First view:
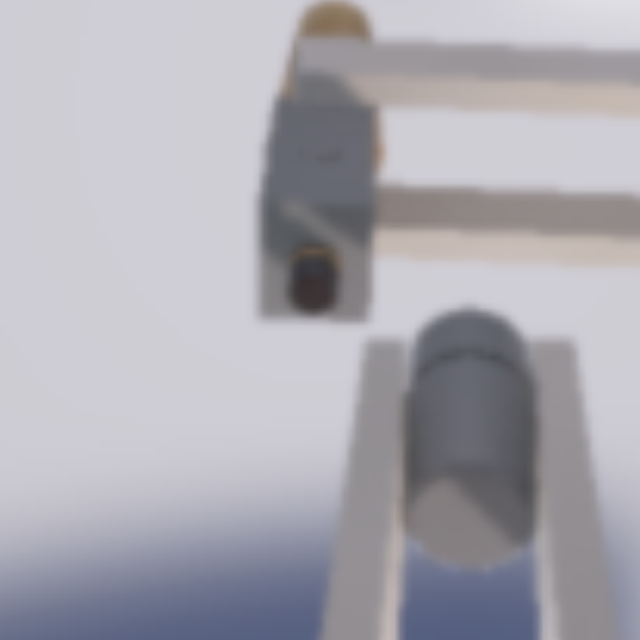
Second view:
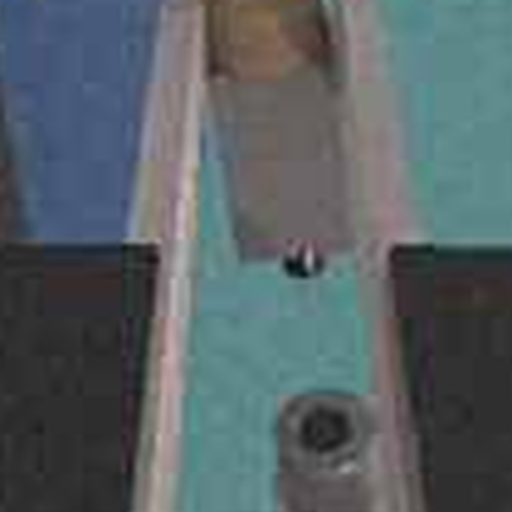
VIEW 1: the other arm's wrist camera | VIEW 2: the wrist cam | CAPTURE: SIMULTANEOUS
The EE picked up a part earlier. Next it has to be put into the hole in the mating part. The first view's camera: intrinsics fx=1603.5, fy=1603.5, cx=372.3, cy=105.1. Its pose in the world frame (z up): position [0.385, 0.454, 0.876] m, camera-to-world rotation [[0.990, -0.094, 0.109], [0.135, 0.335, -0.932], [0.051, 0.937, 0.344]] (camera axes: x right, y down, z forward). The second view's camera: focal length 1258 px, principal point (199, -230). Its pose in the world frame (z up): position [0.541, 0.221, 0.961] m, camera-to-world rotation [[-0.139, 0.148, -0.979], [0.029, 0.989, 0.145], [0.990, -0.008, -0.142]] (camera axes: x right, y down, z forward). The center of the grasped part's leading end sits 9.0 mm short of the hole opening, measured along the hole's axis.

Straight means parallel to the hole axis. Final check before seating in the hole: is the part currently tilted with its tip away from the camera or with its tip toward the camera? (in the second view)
It is tilted with its tip 3° toward the camera.
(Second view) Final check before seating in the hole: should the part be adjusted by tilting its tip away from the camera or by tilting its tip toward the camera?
It should be adjusted by tilting its tip 3° away from the camera.
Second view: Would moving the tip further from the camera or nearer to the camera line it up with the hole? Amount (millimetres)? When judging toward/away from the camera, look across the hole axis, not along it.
16 mm nearer
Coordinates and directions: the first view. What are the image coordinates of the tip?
(312, 294)
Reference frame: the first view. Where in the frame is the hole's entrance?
(469, 358)
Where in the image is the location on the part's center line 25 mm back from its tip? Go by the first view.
(322, 177)
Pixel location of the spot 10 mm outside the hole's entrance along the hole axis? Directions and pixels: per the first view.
(470, 302)
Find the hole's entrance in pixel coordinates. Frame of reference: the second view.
(323, 427)
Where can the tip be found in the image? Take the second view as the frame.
(304, 265)
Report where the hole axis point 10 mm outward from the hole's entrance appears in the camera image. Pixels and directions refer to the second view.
(312, 358)
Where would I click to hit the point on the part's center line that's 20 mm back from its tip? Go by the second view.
(282, 126)
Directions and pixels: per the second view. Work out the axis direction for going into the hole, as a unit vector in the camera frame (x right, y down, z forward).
[0.15, 0.94, 0.32]
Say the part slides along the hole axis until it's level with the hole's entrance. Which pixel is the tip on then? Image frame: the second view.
(313, 322)
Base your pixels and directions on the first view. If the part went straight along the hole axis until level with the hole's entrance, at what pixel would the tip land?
(304, 344)
